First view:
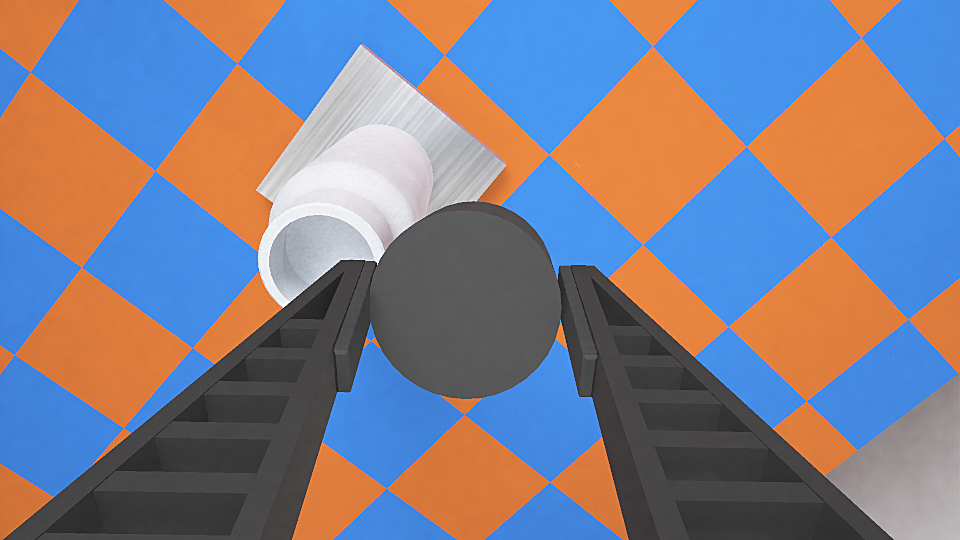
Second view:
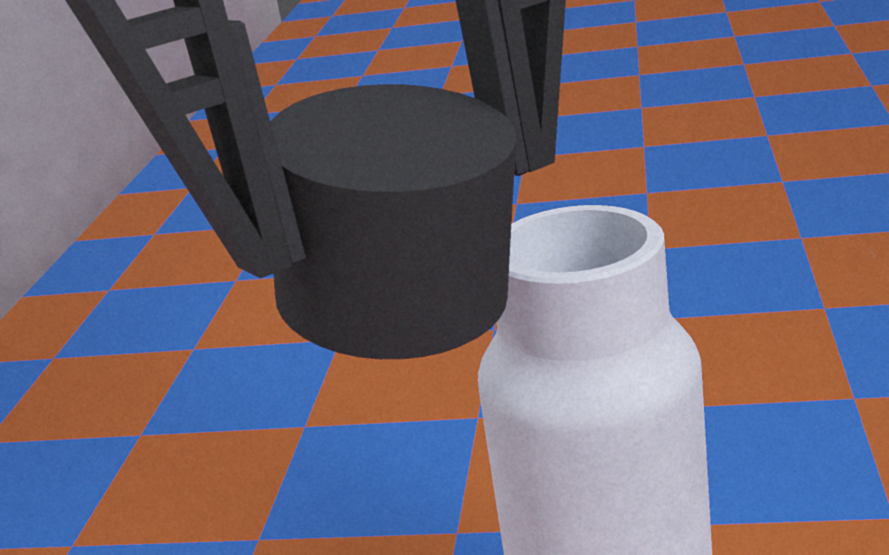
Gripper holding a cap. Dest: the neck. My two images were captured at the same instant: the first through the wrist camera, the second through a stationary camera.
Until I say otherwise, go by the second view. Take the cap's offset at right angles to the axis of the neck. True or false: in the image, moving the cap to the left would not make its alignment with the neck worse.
False
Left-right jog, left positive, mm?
-30.2 mm
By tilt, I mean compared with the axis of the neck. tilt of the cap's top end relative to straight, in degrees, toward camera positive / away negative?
+6.3°
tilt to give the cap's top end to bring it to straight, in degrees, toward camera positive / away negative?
-6.3°
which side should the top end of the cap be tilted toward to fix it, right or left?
left
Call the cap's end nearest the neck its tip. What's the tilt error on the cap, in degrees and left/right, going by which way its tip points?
8.9° left
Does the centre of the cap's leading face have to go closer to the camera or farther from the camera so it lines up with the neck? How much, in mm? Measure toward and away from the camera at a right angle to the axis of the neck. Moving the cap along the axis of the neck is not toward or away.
farther, 17.4 mm
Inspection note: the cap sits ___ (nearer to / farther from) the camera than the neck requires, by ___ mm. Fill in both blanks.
Nearer to, 17.4 mm
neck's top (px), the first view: x=322, y=266
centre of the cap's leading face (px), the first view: x=474, y=280
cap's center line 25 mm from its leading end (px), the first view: x=465, y=304
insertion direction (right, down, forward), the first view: [-0.01, -0.34, 0.94]
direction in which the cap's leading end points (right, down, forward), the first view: [0.06, -0.17, 0.98]
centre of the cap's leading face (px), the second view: x=391, y=292
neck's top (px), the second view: x=574, y=239
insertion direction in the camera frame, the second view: [0.15, 0.89, 0.43]
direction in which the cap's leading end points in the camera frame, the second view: [-0.01, 0.85, 0.53]
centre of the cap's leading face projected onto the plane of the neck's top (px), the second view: x=395, y=312
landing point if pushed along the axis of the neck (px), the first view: x=474, y=275
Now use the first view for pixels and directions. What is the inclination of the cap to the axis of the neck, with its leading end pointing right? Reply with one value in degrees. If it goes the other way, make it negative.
7.0
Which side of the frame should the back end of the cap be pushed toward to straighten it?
Right
